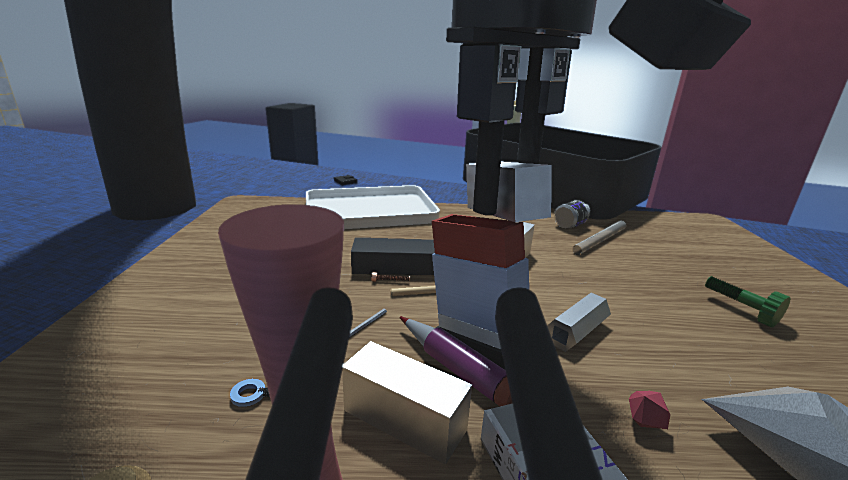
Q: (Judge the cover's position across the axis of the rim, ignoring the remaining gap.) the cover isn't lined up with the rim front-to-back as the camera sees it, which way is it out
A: back, away from the camera
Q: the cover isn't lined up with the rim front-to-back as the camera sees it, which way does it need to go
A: forward, toward the camera
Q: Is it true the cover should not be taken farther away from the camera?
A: Yes
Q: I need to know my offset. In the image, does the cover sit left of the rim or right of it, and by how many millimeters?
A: Right of it, 18.0 mm
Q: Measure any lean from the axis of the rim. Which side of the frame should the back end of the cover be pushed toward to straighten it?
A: Left
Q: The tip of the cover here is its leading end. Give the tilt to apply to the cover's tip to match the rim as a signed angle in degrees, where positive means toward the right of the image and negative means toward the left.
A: +2°
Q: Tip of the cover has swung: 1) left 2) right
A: 1
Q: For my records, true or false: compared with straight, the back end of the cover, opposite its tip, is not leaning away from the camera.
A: False
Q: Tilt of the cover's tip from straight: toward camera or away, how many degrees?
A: Toward, 3°
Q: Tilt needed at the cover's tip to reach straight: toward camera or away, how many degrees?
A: Away, 3°
